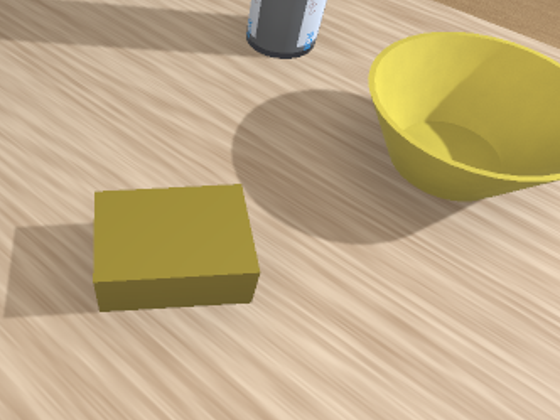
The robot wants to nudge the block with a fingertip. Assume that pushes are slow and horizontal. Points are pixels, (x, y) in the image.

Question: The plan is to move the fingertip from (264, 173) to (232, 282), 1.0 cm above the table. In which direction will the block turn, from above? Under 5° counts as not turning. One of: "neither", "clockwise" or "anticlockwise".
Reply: clockwise
